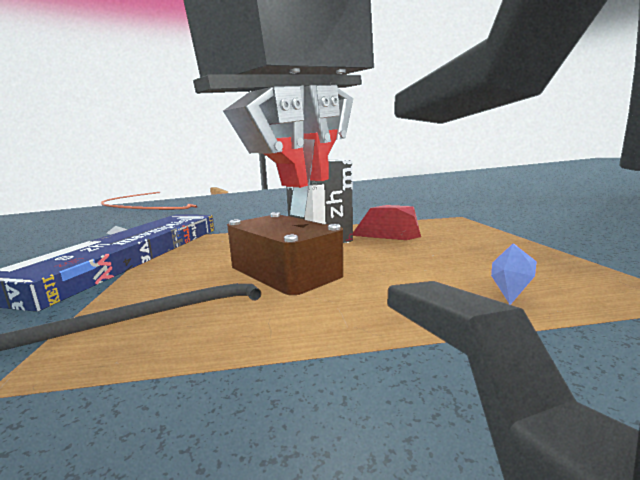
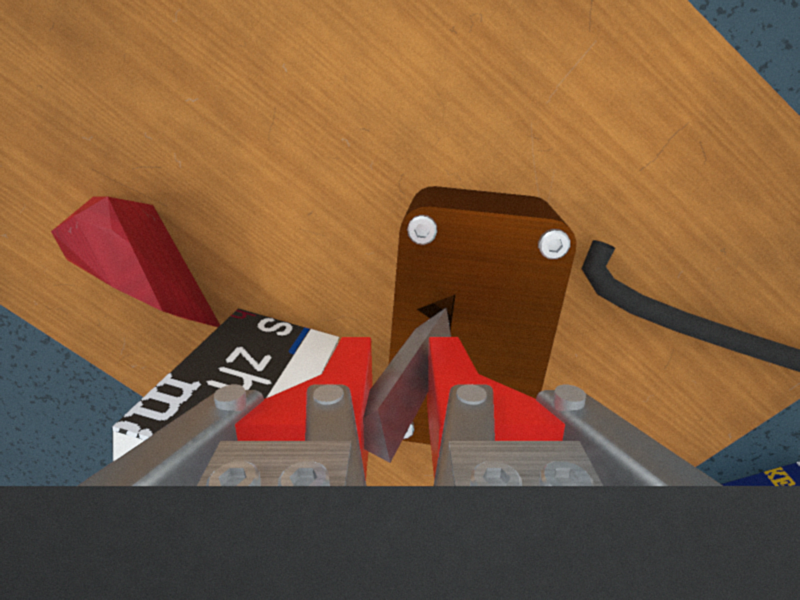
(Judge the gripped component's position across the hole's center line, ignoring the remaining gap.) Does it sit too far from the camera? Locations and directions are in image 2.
Yes.

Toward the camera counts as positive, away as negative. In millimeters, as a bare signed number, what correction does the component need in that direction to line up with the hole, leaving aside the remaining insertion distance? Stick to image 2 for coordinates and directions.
1.6

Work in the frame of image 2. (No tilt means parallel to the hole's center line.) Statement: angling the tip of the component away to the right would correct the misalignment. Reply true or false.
false

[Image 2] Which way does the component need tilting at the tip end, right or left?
Left

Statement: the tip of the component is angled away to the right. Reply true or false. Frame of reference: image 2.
true

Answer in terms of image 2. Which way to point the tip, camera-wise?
Toward the camera.

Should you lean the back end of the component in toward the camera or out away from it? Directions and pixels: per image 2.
away

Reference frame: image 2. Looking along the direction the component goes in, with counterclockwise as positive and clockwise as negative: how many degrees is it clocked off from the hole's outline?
16°
